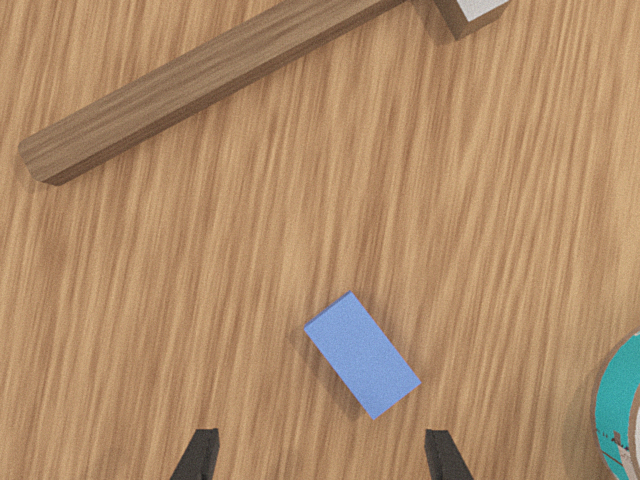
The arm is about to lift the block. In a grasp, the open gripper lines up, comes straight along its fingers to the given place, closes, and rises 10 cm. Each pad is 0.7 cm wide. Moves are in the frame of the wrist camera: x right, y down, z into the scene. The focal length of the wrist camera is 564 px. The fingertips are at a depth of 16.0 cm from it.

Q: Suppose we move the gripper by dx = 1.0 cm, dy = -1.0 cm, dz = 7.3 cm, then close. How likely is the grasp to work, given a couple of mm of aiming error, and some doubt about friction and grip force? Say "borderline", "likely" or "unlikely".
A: borderline
